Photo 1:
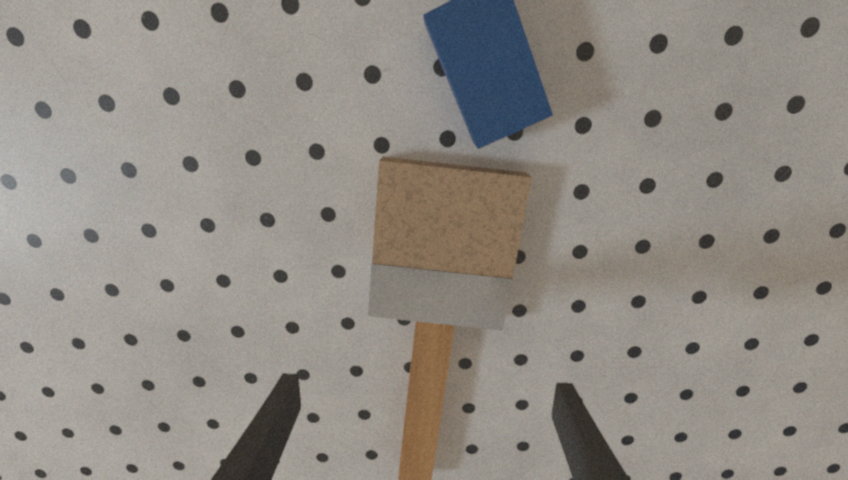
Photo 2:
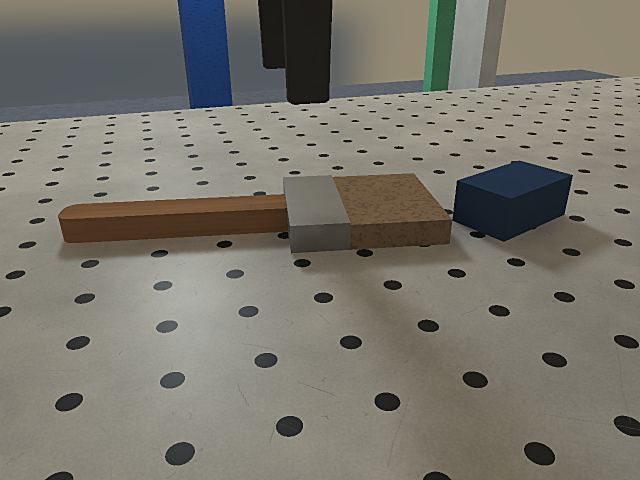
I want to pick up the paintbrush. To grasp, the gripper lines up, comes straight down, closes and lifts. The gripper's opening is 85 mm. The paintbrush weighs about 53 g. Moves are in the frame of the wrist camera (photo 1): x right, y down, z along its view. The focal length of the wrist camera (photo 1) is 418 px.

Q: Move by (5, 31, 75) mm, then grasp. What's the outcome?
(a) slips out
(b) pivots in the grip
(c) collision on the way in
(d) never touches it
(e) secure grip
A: e

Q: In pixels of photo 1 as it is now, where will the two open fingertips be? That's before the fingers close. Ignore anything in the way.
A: (352, 397) and (517, 402)

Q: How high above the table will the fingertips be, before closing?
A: 5 mm

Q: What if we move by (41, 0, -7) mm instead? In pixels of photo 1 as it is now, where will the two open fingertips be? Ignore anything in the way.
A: (421, 397) and (689, 406)

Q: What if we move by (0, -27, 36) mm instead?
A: (325, 295) and (526, 301)
